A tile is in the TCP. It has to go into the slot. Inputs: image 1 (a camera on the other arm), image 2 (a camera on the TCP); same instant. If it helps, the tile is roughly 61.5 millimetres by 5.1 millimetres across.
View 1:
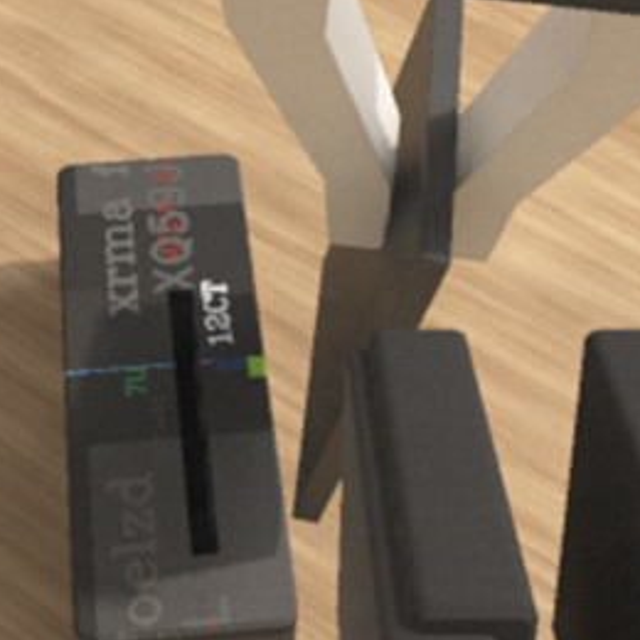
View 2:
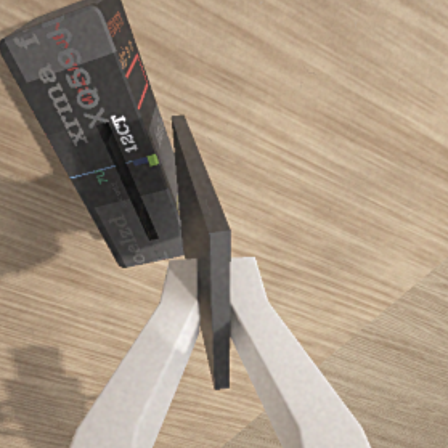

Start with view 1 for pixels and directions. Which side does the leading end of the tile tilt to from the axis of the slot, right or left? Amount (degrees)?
10.7° left
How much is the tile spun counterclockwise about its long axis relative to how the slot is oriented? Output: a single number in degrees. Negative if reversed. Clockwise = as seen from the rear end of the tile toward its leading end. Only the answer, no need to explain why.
-13.6
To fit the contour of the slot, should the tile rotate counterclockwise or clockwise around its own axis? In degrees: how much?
13.6° counterclockwise
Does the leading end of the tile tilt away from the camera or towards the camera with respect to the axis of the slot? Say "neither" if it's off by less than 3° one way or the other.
neither
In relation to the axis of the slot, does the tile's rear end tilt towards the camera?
No
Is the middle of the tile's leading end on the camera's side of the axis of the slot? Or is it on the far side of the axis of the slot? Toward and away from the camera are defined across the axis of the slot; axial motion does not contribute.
Far side
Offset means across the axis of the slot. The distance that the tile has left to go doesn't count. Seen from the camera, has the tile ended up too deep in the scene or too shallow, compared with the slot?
Too deep
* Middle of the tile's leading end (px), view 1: (320,384)
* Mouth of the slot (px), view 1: (192,414)
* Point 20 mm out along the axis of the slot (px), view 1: (190,361)
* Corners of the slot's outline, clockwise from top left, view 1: (167,290), (193,288), (220,554), (191,556)
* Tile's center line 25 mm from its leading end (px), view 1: (351,314)
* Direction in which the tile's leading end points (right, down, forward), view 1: [-0.19, 0.63, 0.75]
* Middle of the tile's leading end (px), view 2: (183,188)
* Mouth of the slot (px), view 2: (130,188)
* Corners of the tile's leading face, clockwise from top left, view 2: (171,115), (184,114), (192,245), (182,246)
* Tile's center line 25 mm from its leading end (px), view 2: (191,217)
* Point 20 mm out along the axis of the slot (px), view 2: (124,211)
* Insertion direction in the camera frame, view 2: [0.04, -0.69, 0.72]
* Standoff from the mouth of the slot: 9.9 mm
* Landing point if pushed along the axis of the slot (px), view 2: (184,177)
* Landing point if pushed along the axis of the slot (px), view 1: (317,409)
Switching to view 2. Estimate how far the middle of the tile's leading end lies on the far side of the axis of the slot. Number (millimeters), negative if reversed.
-11.7
